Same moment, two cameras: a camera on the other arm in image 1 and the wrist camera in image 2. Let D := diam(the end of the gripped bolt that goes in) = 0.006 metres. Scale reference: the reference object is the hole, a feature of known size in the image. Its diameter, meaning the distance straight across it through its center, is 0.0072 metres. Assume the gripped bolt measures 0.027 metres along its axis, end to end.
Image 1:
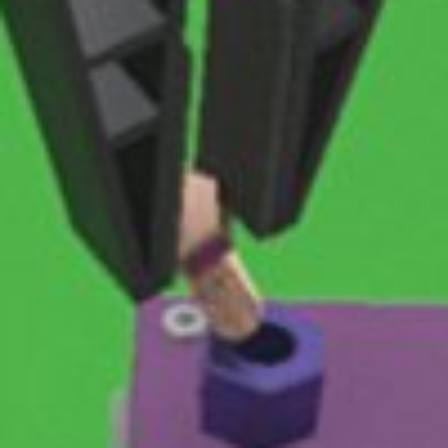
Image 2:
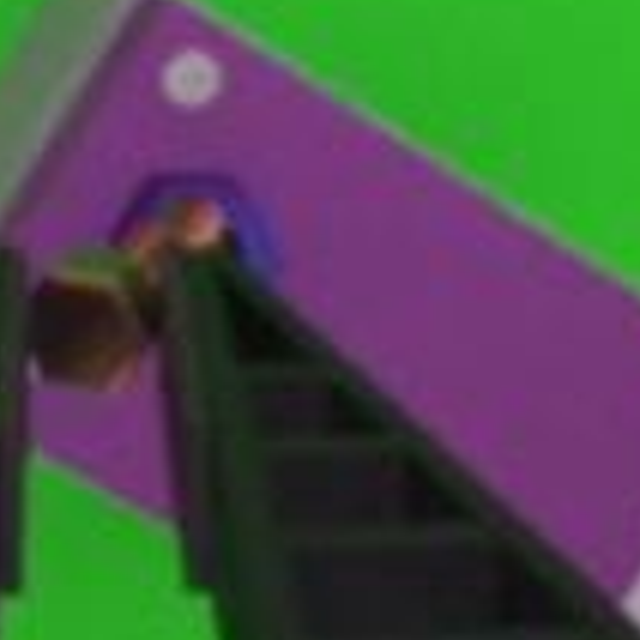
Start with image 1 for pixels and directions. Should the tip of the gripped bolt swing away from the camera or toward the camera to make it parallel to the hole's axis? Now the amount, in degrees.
Toward, 25°

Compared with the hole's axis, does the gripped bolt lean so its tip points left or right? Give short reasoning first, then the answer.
Tip at (235, 315)
20 mm back along its center line: (192, 239)
If it were straight, that would be at (252, 175)
The difference has a component of 50.7 px left
At about 9.8 px/mm, that's 50.7 / 9.8 = 5.2 mm
Its rear end leans asin(5.2 / 20) = 15° that way, so its tip points right
Answer: Right

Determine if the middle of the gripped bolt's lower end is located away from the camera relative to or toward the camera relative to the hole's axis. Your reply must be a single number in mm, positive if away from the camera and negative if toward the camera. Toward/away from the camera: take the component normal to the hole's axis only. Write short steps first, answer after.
Image 1: tip at (235, 315), hole at (265, 343)
Image 2: tip at (191, 224), hole at (204, 261)
Let g be the gap along the axis, d the offset away from image 1's camera, and s the offset to the right in image 1
s ≈ -3.5 mm
In image 1 it looks 2.6 mm out along the axis: 0.72 g + 0.69 d + 0.01 s = 2.6
In image 2 it looks 1.3 mm across the axis (right is positive): 0.99 d + 0.14 s = 1.3
Solving: g = 1.9 mm, d = 1.8 mm
Answer: +1.8

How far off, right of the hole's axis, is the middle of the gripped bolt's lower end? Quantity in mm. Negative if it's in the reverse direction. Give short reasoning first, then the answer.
Tip at (235, 315), hole at (265, 343)
Gap along the axis ≈ 1.9 mm
Pushed straight in, it lands at (234, 328)
Its miss has a component of 32.4 px left
Scale that way ≈ 9.25 px/mm
Offset = 32.4 / 9.25 = 3.5 mm
Answer: -3.5
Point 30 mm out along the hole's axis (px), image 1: (293, 129)
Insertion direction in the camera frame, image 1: [0.03, 0.68, 0.73]
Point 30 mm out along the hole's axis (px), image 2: (276, 337)
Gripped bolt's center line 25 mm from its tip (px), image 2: (88, 324)
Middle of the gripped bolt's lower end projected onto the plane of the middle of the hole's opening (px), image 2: (187, 220)

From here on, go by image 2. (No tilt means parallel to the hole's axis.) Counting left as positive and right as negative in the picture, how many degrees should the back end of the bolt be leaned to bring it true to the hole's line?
-27°

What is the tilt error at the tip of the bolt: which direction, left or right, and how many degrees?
Right, 27°
